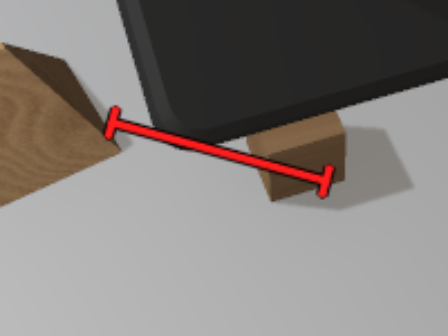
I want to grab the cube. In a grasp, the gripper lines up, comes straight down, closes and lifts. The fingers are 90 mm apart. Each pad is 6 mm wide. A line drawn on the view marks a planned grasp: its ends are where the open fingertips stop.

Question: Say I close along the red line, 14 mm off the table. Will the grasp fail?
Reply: Yes.
